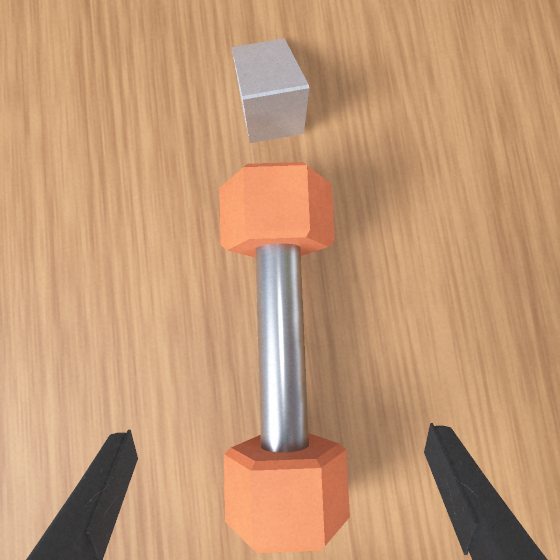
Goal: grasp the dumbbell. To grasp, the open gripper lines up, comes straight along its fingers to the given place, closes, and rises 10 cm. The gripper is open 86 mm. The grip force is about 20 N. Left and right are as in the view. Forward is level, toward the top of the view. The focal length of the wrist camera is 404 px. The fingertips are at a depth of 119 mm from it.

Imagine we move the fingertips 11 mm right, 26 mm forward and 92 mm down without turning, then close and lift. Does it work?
Yes
